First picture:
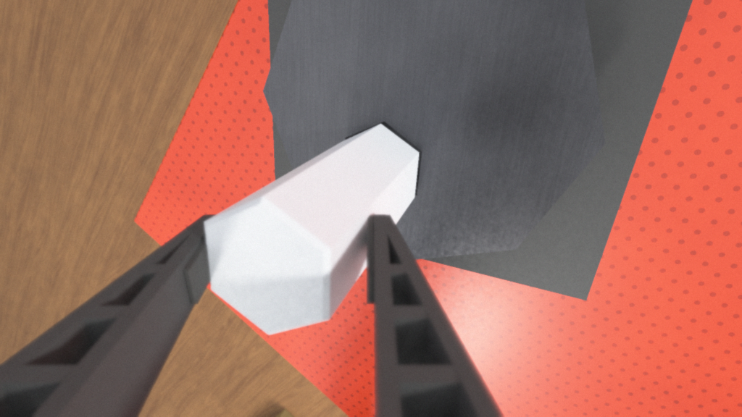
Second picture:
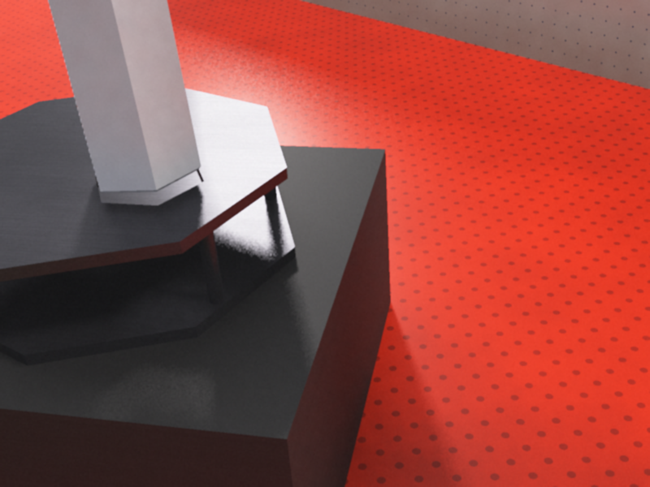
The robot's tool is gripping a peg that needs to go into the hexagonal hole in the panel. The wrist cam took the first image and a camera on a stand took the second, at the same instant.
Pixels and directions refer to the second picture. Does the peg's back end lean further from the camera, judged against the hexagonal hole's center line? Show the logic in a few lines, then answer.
If it were straight, the peg would be seen about 64° from end-on
It's seen about 67° from end-on
Its back end leans 67 - 64 = 3° further from the camera, so its tip points nearer to the camera
=> Yes

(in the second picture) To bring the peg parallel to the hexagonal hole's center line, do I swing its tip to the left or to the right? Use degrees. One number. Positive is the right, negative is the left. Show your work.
Tip at (147, 171)
50 mm back along its center line: (111, 22)
If it were straight, that would be at (118, 24)
The difference has a component of 6.2 px to the left
At about 3.37 px/mm, that's 6.2 / 3.37 = 1.8 mm
Its back end leans asin(1.8 / 50) = 2° that way, so its tip points to the right
=> -2

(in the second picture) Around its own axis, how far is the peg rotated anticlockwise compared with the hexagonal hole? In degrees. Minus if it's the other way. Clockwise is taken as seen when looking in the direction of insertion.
2
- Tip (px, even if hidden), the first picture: (378, 168)
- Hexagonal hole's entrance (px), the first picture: (380, 166)
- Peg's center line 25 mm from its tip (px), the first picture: (358, 187)
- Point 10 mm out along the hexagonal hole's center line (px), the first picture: (372, 174)
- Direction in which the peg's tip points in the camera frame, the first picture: [0.32, -0.35, 0.88]
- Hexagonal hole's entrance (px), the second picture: (149, 178)
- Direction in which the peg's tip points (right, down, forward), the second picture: [0.12, 0.87, 0.49]
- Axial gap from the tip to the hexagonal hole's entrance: 2.8 mm
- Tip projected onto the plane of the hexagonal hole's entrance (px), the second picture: (149, 178)
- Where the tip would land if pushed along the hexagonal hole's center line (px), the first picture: (381, 166)
